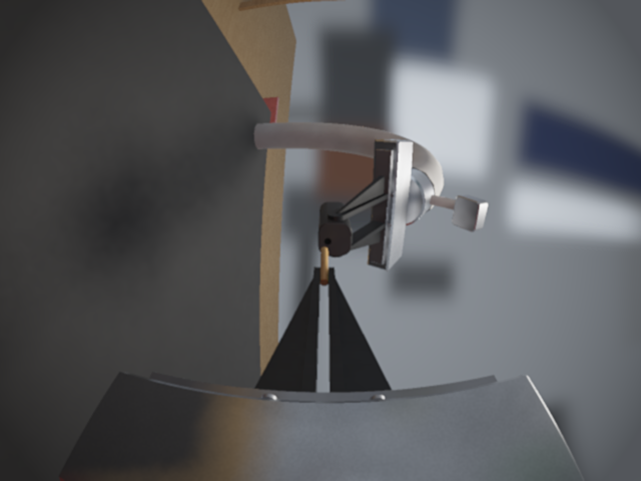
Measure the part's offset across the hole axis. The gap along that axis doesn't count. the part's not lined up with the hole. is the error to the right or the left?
to the left

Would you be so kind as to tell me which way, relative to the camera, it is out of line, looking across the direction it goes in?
Away from the camera

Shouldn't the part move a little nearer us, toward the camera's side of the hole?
Yes
